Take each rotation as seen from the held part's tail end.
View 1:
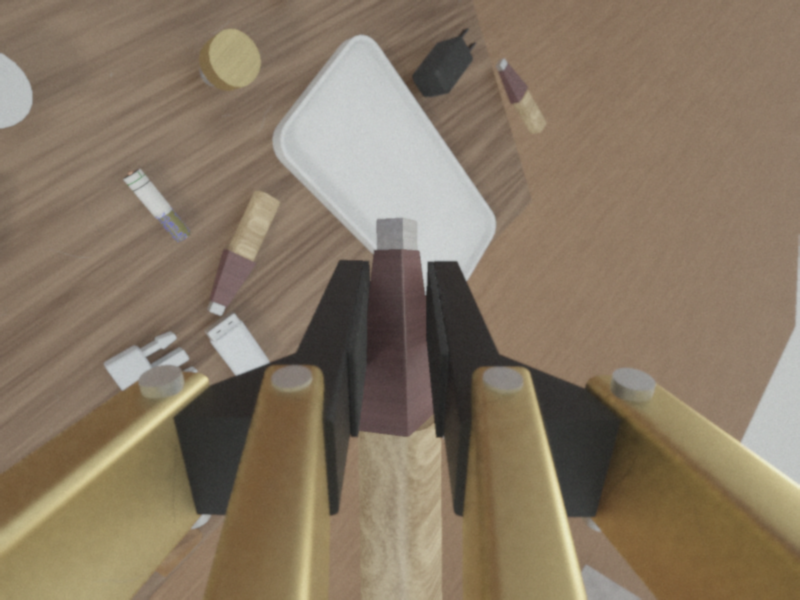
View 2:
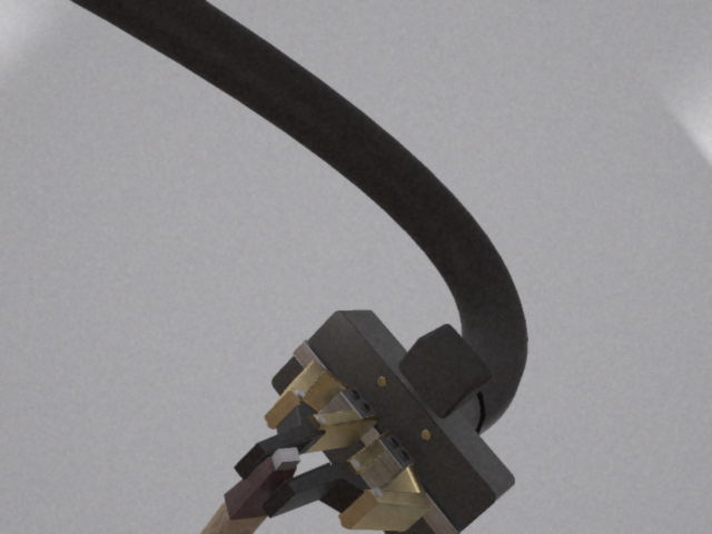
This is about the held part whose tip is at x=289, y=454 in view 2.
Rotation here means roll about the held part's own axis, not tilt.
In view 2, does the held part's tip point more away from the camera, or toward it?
toward
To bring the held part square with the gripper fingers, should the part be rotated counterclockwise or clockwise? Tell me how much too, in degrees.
22 degrees clockwise
